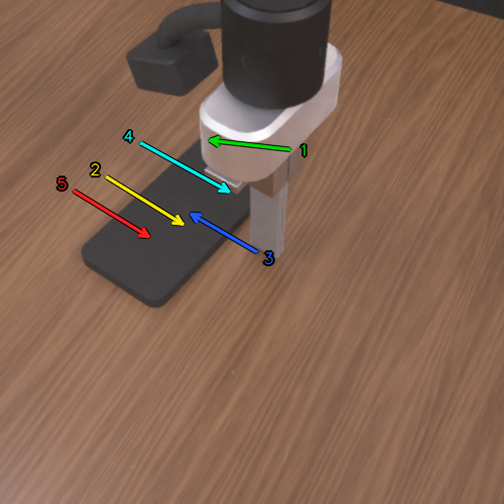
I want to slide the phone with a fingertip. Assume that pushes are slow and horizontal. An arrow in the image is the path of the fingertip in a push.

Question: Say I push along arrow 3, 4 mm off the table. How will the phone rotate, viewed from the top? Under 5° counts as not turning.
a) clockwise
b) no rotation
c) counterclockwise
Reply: b
